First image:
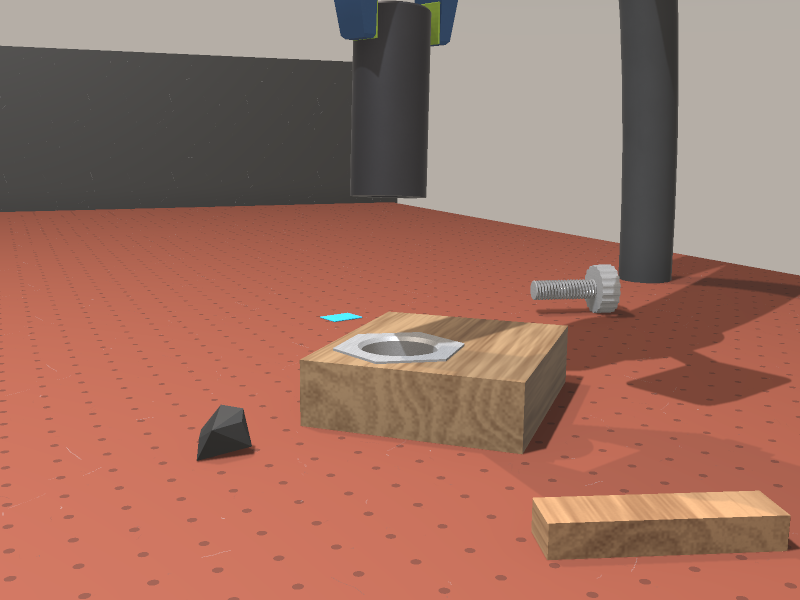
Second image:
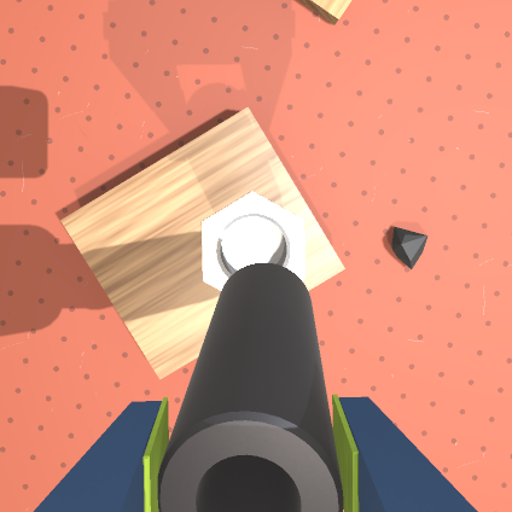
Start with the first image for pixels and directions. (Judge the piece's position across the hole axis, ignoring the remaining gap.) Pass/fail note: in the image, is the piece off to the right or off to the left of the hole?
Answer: Off to the left
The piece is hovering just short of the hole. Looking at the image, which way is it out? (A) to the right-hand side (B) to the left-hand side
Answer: B
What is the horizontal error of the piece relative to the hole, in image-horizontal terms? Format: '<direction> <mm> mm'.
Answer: left 6 mm
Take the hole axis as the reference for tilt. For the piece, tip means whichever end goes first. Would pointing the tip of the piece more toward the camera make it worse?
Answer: Yes
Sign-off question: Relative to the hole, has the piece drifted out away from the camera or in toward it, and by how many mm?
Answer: Out away from the camera, 2 mm
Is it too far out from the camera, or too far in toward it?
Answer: Too far out from the camera, 2 mm.
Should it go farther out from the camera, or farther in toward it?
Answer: Farther in toward the camera, 2 mm.
